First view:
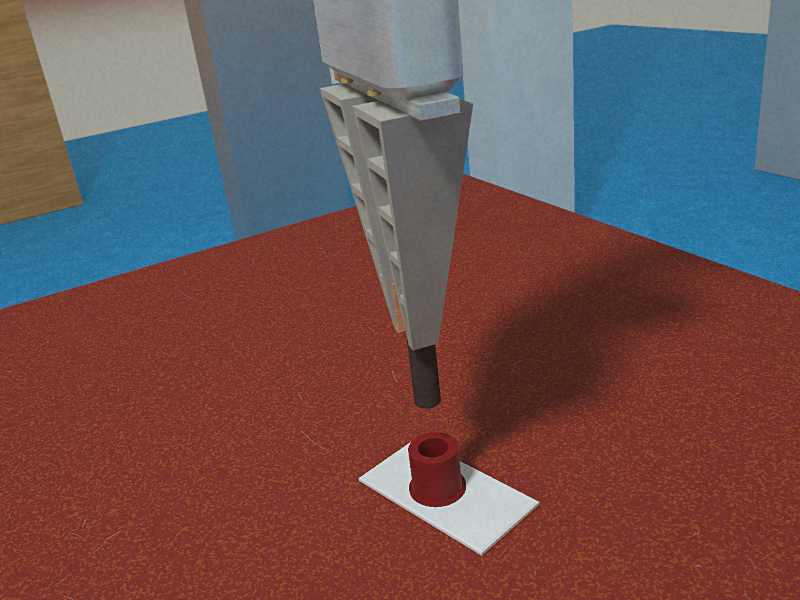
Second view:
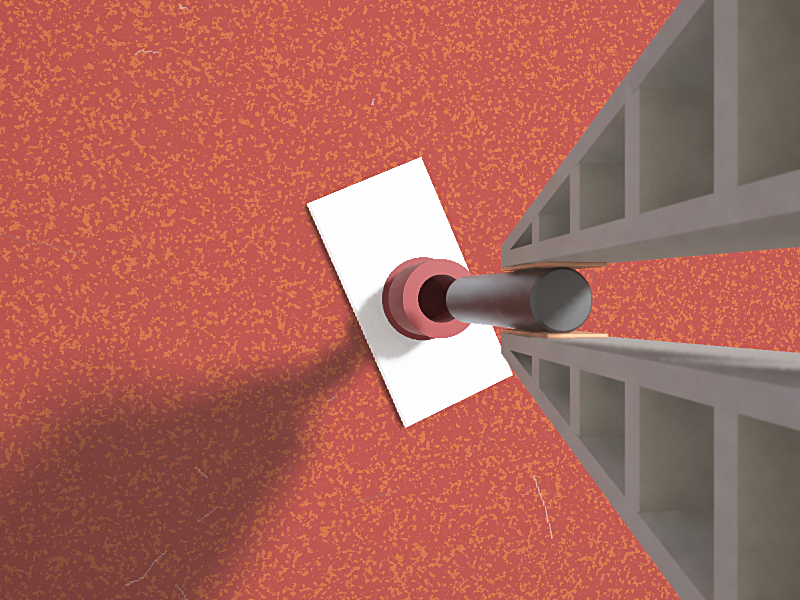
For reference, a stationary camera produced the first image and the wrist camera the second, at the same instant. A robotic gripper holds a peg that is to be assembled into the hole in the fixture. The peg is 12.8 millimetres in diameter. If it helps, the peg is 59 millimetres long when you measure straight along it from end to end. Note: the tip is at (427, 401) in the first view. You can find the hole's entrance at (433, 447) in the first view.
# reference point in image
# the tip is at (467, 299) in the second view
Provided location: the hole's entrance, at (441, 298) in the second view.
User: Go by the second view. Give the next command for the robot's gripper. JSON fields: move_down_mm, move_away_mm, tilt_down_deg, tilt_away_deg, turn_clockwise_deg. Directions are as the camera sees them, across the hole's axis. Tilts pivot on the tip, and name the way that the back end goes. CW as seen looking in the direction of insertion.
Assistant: {"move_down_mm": -0.3, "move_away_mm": -0.1, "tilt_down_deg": 0, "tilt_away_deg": 0, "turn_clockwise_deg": 0}
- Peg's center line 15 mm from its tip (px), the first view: (424, 374)
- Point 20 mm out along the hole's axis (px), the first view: (429, 413)
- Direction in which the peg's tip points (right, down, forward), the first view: [0.11, 0.89, 0.43]
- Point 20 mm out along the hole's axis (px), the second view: (460, 298)
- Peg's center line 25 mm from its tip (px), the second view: (499, 299)
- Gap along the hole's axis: 26.7 mm
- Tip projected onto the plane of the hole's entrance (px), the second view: (442, 299)
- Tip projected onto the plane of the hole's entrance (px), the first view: (432, 447)
